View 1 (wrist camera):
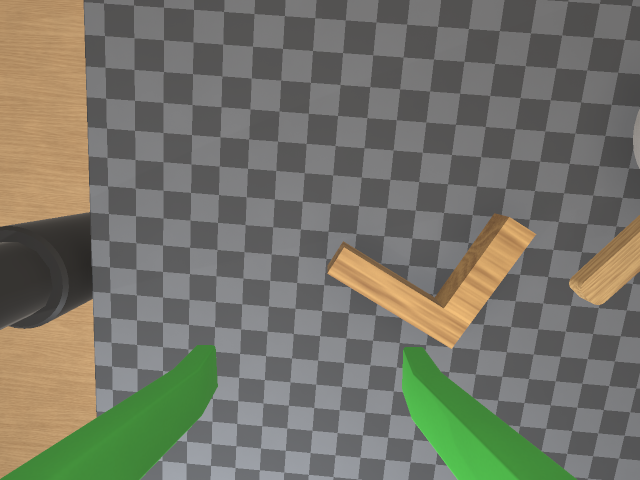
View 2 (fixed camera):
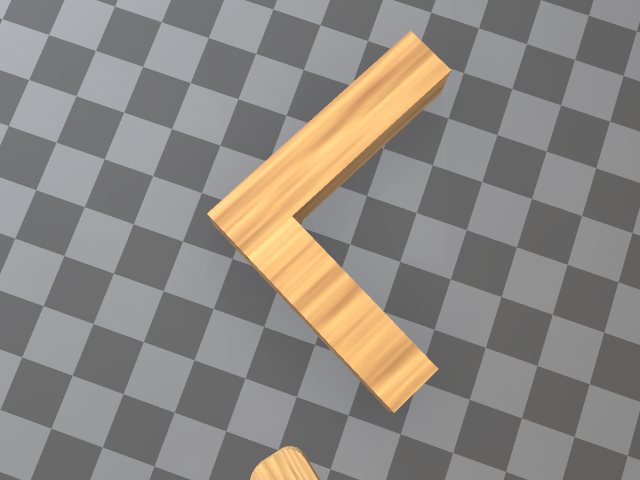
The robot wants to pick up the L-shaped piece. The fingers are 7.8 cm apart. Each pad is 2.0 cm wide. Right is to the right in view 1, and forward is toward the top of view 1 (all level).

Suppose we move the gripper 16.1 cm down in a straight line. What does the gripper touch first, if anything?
The L-shaped piece
